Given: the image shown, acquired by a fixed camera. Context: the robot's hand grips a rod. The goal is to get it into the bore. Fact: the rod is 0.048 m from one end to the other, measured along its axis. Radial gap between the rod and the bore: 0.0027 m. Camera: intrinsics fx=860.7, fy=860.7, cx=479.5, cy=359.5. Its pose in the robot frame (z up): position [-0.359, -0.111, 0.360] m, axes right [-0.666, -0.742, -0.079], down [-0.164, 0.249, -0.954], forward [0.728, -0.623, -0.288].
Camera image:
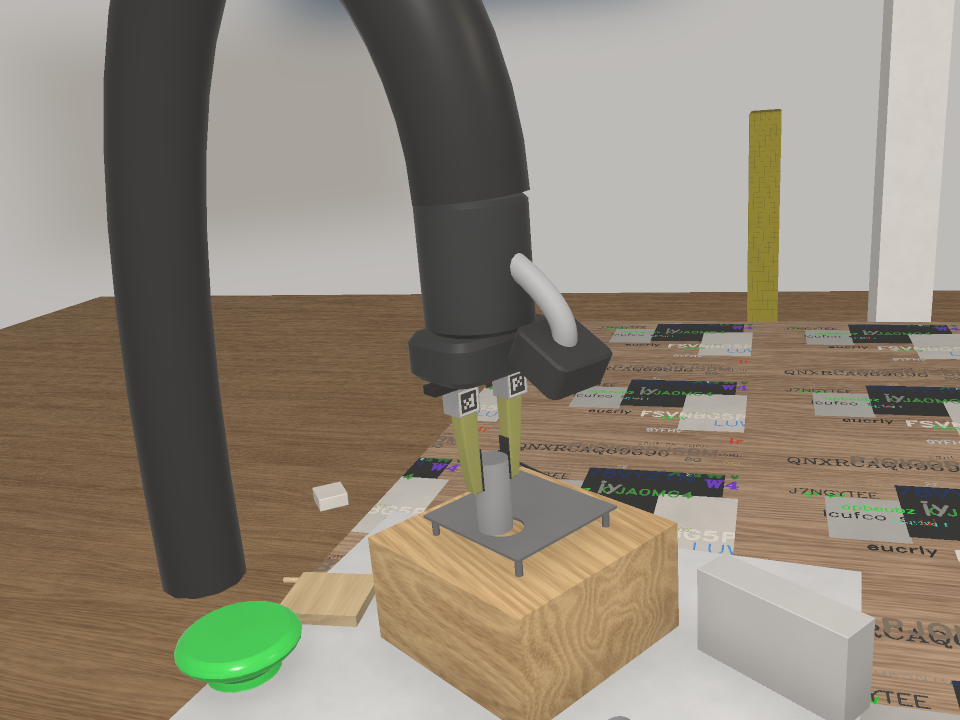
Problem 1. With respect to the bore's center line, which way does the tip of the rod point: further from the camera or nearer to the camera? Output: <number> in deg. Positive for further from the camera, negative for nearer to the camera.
0
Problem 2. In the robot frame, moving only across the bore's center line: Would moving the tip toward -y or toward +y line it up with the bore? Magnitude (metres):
-y, 0.0057 m
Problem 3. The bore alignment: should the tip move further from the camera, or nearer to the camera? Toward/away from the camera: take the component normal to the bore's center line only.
further
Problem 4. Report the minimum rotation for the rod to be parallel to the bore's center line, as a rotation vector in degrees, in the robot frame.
[0, 0, 0]
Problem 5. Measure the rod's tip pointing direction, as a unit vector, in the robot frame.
[0.00, 0.00, -1.00]
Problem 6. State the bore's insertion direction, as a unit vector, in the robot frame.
[0.00, 0.00, -1.00]
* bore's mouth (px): (502, 526)
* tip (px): (495, 527)
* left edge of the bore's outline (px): (481, 527)
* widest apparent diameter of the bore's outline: 43 px
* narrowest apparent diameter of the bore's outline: 20 px
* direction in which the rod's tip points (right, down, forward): [0.08, 0.95, 0.29]
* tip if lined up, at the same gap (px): (502, 524)
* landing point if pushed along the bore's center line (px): (496, 529)
